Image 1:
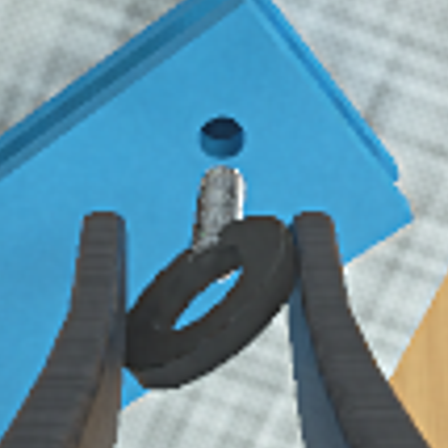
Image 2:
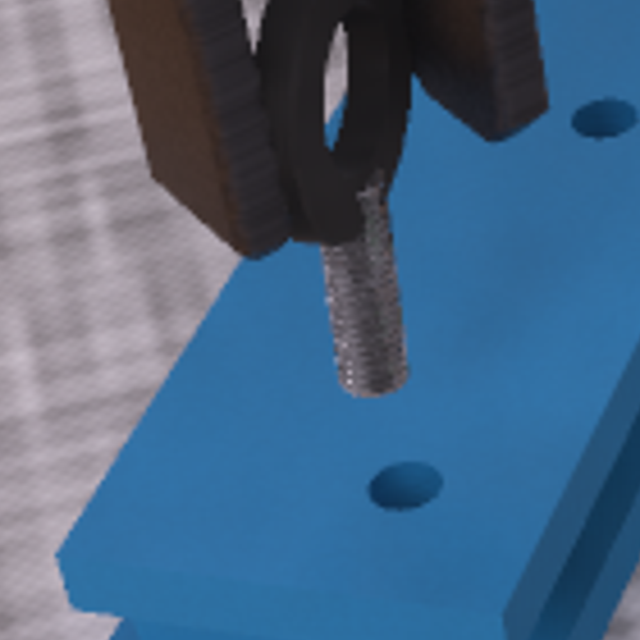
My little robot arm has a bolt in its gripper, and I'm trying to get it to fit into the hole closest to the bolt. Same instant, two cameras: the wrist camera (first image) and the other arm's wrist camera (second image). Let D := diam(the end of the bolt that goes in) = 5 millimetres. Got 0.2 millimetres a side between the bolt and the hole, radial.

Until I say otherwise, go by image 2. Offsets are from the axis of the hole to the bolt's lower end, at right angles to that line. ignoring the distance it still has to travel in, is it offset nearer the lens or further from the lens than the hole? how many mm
further from the lens, 1 mm

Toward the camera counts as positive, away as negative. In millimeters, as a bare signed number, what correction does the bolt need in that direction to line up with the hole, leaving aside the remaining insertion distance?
1

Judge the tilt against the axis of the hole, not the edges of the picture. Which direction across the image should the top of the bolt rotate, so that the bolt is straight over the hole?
Left

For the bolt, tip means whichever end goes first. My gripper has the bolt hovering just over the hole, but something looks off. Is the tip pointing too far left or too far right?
Too far left.

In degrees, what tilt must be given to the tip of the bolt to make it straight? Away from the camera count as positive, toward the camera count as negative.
+3.8°

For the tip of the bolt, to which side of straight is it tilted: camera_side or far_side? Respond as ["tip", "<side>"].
["tip", "camera_side"]
